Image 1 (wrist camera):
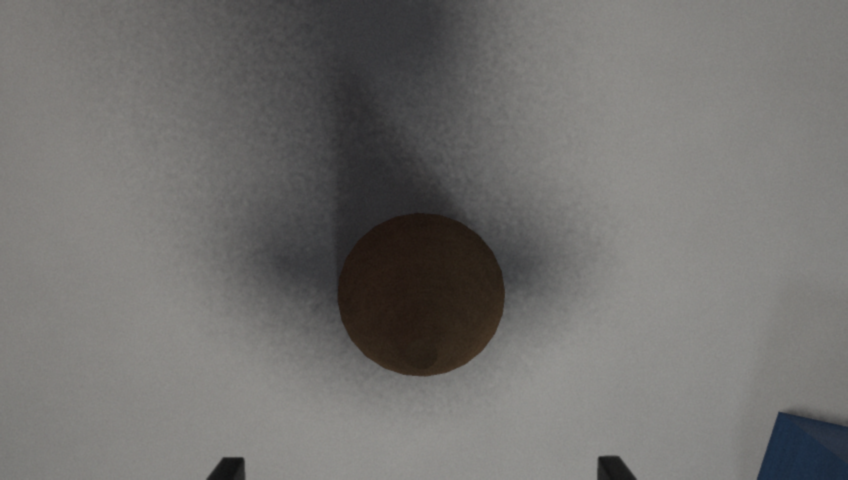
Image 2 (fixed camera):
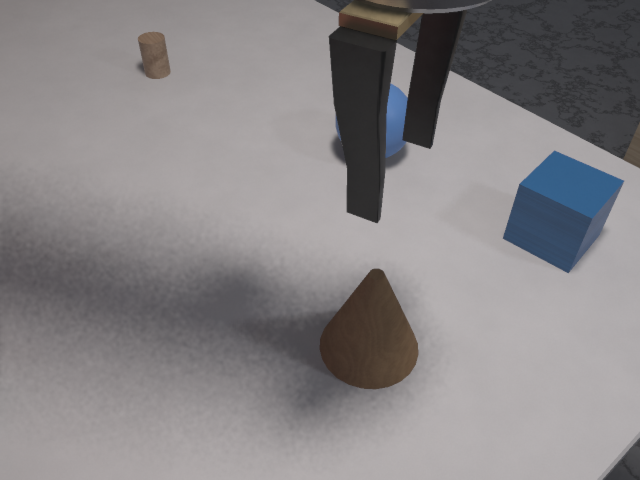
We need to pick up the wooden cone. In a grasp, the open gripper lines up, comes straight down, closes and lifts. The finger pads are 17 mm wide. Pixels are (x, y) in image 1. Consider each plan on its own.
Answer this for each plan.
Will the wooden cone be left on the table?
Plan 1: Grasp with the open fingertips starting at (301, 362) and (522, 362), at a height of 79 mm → Yes.
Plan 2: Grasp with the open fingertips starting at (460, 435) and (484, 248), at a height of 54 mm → Yes.
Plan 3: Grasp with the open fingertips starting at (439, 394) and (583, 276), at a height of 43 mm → Yes.
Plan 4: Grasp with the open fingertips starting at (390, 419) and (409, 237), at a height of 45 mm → No.
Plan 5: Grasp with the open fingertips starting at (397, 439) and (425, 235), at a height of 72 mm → No.
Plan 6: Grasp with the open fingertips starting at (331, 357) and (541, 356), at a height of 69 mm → No.
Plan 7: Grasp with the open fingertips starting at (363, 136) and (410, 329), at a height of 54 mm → Yes.
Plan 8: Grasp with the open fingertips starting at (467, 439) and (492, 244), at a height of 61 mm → Yes.
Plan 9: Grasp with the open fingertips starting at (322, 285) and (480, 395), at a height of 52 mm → No.
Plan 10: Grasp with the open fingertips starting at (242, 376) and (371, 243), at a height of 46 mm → Yes.
